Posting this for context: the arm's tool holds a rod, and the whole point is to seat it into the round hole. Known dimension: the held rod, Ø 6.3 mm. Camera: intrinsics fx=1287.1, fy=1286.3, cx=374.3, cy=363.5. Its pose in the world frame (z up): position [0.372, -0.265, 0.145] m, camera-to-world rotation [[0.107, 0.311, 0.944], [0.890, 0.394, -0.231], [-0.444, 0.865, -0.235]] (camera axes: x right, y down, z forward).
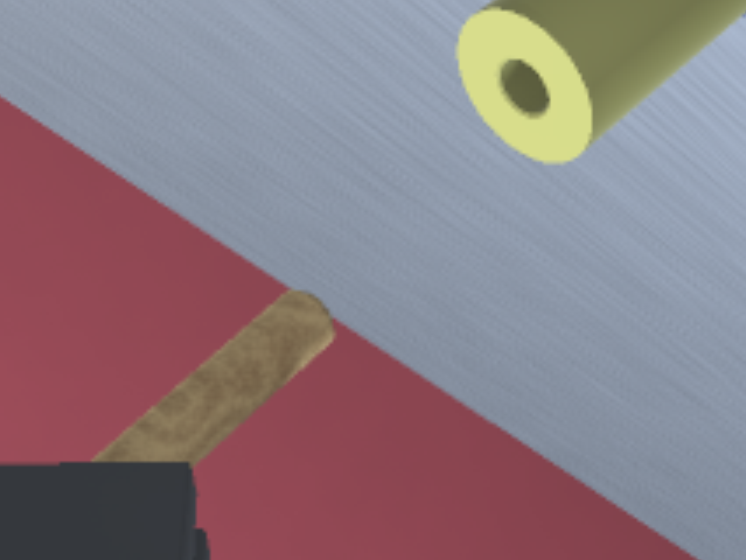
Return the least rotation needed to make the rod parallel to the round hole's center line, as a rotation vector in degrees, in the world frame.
[2, 1, 1]

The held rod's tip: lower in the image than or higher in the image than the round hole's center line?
Lower

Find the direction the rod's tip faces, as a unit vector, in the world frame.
[0.28, 0.24, -0.93]

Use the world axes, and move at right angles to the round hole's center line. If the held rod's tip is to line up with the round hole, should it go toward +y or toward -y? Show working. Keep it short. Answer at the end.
Move toward the bottom of the picture ≈ -4.1 mm, along [0.38, 0.85, 0.37]
Move away from the viewer ≈ 2.3 mm, along [0.89, -0.45, 0.11]
y: -4.1 × 0.85 + 2.3 × -0.45 = -4.5 mm
Answer: -y

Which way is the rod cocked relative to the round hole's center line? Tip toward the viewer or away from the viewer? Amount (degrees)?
Away, 2°

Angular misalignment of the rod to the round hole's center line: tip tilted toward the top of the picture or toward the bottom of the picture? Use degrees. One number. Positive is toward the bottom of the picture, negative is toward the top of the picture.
-2

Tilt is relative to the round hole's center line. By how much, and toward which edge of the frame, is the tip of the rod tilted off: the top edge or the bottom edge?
2° toward the top edge

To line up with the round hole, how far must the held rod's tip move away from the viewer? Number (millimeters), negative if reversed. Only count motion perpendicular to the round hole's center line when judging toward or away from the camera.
2.3

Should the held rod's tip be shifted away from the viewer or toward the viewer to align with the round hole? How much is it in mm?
Away, 2.3 mm
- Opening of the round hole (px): (522, 88)
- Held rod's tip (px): (316, 310)
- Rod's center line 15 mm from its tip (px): (201, 412)
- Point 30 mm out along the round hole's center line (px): (322, 248)
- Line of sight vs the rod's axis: 65°
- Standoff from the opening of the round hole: 35.6 mm
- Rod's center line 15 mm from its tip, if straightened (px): (196, 409)
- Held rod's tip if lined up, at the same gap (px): (281, 282)
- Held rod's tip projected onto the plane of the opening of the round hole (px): (557, 111)
